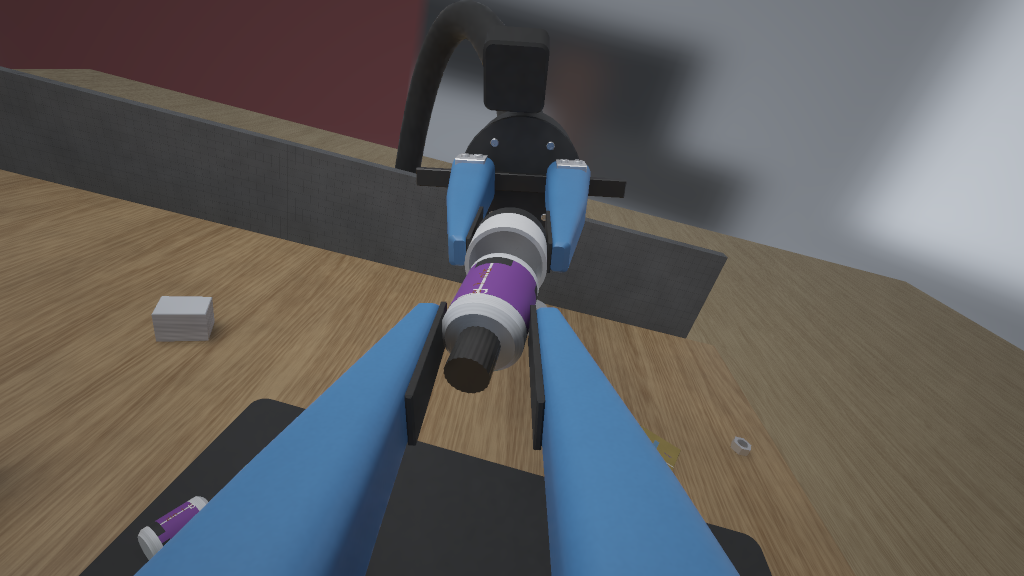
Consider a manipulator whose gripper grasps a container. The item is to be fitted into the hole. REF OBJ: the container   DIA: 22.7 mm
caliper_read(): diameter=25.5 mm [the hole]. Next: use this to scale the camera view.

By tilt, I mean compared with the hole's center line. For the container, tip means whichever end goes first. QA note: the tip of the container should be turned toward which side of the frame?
Left

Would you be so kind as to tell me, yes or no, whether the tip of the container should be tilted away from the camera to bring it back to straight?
Yes

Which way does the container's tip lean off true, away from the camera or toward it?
Toward

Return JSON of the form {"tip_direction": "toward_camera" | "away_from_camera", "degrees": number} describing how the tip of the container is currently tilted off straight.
{"tip_direction": "toward_camera", "degrees": 7}

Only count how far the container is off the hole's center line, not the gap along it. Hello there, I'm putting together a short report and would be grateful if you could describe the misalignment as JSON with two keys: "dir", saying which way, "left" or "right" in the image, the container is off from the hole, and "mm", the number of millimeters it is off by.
{"dir": "right", "mm": 0.7}

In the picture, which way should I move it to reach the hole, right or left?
left
